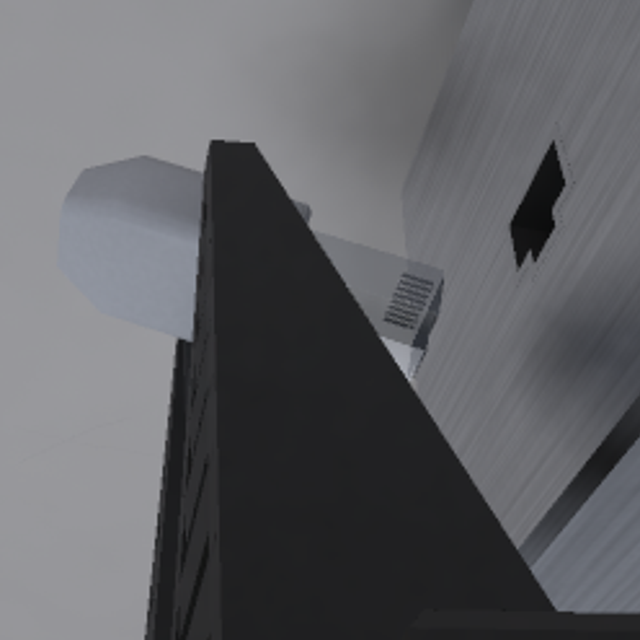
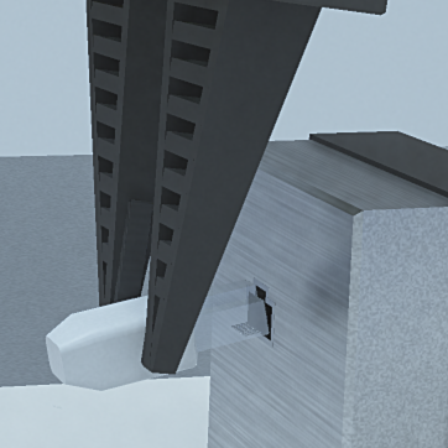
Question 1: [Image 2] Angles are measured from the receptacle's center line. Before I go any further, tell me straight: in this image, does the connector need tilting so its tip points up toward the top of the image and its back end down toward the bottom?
No

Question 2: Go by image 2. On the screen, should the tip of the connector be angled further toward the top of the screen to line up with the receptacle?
No

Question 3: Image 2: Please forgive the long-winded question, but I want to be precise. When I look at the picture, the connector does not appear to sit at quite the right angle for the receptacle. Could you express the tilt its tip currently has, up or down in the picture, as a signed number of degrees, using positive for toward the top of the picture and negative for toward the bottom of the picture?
+10°

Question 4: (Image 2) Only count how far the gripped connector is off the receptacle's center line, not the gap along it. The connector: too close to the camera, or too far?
Too close

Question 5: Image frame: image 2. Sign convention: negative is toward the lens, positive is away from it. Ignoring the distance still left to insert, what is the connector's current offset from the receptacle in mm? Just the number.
-15.3

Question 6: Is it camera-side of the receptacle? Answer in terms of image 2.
Yes.

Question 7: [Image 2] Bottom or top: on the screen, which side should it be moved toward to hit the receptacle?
bottom

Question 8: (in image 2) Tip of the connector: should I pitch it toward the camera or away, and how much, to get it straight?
Away, 3°
